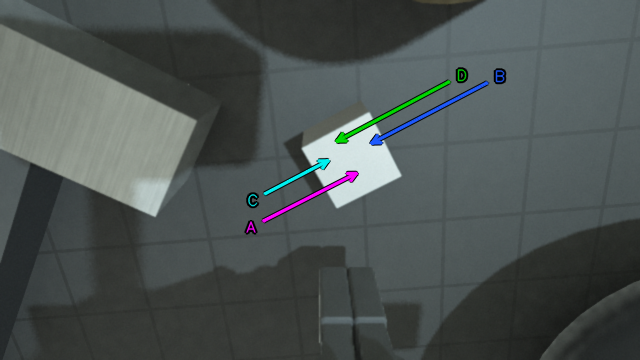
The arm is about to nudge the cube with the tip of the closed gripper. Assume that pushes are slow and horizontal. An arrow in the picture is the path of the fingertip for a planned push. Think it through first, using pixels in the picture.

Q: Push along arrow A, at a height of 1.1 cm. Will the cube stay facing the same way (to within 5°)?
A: Center of mass: [349, 152]
Path: [263, 220] to [356, 173]
Looking along the push, its line passes 0.7 cm right of the center of mass.
Pushing on the right turns it counterclockwise.
Answer: No.
